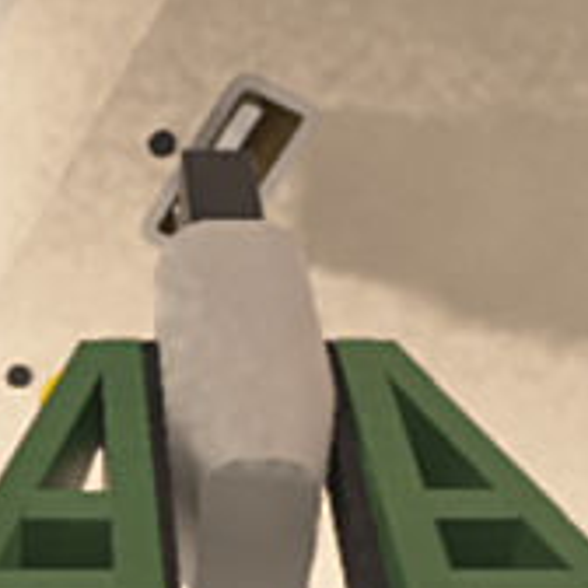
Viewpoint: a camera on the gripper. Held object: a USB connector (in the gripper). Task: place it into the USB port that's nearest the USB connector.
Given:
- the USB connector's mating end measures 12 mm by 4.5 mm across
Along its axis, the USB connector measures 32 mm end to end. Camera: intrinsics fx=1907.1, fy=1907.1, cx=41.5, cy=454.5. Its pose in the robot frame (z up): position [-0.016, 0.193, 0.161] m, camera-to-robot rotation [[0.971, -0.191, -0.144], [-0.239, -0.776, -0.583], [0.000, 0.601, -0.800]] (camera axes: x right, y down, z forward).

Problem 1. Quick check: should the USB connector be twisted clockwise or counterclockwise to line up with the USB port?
clockwise
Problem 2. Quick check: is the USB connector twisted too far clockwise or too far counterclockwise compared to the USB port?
counterclockwise
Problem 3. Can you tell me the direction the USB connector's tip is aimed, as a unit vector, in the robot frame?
[0.00, 0.00, -1.00]
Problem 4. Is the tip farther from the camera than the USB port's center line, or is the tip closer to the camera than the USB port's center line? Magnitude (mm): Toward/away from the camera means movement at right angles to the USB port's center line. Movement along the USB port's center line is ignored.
closer, 1.3 mm
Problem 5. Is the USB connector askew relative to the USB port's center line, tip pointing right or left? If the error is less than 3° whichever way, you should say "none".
none
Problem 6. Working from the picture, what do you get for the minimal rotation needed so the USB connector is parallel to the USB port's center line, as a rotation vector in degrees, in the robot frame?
[0, 0, 0]
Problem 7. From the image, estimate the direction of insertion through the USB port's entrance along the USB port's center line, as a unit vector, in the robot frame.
[0.00, 0.00, -1.00]
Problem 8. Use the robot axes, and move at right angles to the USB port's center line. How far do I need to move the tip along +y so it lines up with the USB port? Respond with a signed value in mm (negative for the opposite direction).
-1.4
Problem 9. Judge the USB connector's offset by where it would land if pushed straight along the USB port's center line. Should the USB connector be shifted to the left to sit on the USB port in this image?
No
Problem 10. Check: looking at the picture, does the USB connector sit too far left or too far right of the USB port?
Too far left
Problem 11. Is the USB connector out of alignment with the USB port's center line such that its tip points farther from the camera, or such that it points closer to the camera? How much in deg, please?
0°
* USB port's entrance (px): (228, 174)
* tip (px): (211, 229)
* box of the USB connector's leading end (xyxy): [172, 146, 252, 308]
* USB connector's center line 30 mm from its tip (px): (252, 523)
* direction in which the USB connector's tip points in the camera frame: [0.00, -0.60, 0.80]
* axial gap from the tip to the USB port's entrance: 9.2 mm
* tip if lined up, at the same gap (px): (239, 242)
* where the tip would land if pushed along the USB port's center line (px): (201, 161)
